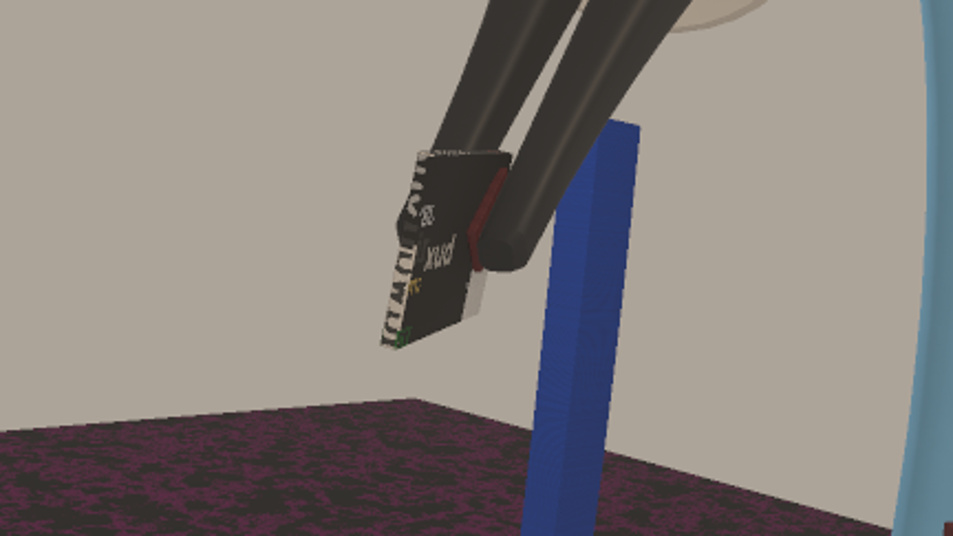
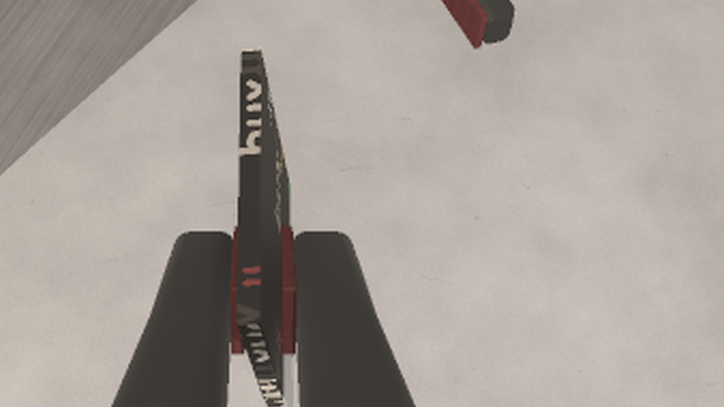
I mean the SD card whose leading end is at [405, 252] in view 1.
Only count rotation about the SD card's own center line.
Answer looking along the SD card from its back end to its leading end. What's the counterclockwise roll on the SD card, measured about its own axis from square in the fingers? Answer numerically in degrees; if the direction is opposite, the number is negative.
8

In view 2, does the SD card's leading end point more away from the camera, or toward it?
away
